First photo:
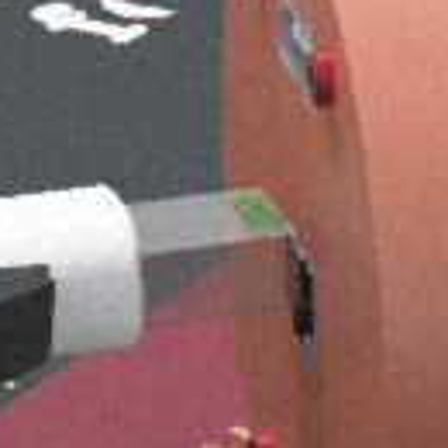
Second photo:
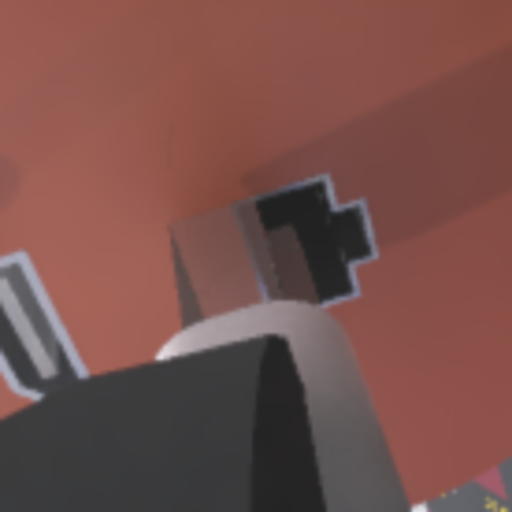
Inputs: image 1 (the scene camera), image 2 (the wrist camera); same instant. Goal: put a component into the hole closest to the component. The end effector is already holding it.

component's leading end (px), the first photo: (280, 243)
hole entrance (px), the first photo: (299, 287)
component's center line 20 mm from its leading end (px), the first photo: (69, 272)
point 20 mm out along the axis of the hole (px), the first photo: (85, 307)
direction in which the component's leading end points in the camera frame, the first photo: [0.96, -0.11, 0.27]
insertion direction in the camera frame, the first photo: [0.98, -0.07, 0.18]
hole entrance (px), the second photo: (298, 251)
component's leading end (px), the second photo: (232, 270)
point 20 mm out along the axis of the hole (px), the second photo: (357, 432)
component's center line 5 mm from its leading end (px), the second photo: (240, 306)
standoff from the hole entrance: 0.0021 m
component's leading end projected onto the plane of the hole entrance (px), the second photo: (228, 254)
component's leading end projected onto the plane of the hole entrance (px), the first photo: (303, 241)
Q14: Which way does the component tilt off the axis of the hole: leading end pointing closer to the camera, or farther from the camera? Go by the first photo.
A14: farther
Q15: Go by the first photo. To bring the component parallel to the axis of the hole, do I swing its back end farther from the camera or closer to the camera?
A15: farther
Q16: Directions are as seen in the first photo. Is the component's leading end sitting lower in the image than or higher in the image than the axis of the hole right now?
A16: higher
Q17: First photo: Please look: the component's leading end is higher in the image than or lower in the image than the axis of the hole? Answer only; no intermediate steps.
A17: higher
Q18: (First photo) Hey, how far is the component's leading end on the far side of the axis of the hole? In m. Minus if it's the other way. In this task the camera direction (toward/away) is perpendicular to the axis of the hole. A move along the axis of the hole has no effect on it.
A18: -0.0039
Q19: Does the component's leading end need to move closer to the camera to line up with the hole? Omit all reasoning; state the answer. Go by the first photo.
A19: no
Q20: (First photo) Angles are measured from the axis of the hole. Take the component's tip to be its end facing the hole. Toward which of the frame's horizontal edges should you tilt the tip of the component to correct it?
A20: Toward the bottom edge
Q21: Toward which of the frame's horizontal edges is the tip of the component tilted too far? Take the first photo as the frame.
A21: Toward the top edge
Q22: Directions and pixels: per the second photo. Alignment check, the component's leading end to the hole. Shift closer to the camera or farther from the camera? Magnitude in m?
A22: farther, 0.0017 m
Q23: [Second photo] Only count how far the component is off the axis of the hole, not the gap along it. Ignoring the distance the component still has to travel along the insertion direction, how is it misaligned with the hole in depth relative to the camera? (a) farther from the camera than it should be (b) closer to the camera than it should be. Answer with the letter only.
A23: b
